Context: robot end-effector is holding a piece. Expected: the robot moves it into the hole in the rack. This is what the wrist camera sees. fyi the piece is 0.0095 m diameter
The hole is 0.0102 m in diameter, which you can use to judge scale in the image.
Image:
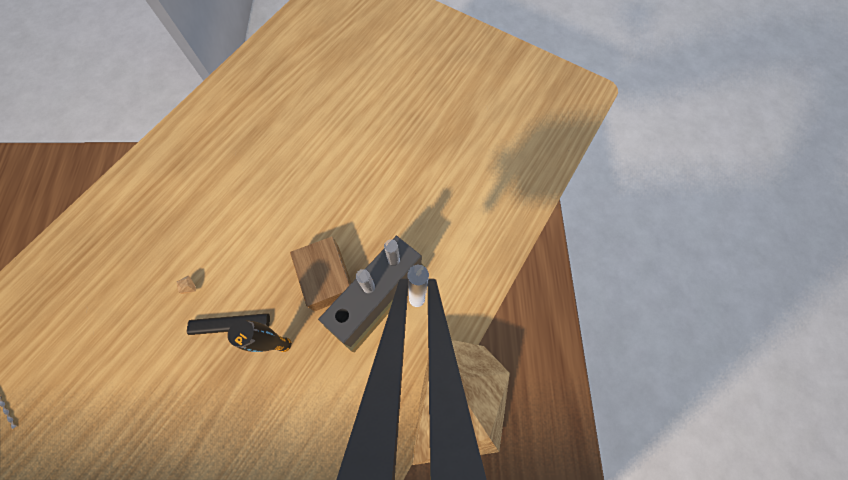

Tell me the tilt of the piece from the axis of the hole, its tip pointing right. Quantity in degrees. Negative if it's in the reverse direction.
-1

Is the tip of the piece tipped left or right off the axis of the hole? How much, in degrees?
Left, 1 deg

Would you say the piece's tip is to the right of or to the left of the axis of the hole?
Right

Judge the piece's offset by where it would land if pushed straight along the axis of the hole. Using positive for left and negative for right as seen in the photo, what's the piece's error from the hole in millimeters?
-54.7 mm

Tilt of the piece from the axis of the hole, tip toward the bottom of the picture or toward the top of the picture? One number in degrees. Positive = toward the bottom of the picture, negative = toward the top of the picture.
0
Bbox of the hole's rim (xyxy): [335, 308, 349, 322]
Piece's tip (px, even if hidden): (417, 299)
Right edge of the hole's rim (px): (349, 315)
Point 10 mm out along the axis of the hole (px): (339, 313)
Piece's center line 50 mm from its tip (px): (418, 278)
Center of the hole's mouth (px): (342, 315)
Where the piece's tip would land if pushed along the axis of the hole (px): (417, 315)
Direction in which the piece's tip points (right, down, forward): [-0.03, 0.34, 0.94]
